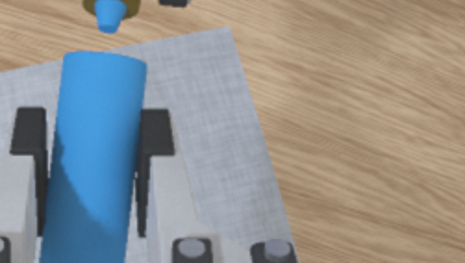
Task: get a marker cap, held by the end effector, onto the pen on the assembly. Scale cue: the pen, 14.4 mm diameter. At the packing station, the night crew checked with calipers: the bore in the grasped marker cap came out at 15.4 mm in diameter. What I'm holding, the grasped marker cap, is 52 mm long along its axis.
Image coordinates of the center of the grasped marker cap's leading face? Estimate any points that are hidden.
(105, 59)

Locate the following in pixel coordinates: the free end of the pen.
(107, 29)

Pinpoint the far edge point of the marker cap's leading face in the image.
(104, 66)

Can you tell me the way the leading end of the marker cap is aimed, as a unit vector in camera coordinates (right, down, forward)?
[0.12, -0.99, 0.02]

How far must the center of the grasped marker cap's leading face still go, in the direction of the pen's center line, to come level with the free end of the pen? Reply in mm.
4.3 mm

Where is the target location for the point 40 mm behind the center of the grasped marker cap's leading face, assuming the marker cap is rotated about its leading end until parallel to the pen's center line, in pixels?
(83, 232)

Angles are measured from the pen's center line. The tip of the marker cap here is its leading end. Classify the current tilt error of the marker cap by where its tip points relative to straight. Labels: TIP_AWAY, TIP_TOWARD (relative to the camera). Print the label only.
TIP_TOWARD

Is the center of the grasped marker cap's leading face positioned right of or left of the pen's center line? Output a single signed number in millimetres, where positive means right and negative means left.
0.4

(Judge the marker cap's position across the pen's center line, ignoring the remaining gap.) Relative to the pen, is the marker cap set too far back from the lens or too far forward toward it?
Too far back from the lens, 6.9 mm.

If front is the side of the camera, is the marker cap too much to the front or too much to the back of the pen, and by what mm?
Too much to the back, 6.9 mm.
